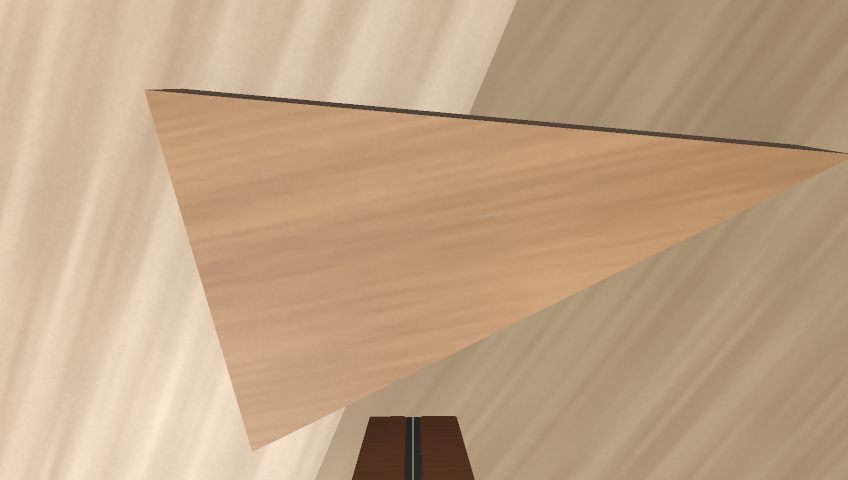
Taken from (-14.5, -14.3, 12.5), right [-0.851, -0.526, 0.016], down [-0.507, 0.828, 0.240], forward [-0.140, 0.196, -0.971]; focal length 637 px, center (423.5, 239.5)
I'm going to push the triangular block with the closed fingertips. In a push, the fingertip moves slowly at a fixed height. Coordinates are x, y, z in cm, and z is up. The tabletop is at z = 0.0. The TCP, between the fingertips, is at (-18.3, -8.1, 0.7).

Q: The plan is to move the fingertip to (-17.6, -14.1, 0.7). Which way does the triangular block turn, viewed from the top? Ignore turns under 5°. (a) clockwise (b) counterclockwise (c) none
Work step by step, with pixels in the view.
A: The push goes from (413, 446) to (549, 180).
In the view, it goes mostly up.
The center of mass is at (415, 230).
The push's line passes right of the center of mass.
Pushing up, right of the center of mass, turns it counterclockwise.
Answer: b

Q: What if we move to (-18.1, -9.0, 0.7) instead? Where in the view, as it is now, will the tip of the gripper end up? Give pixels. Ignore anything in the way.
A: (432, 406)
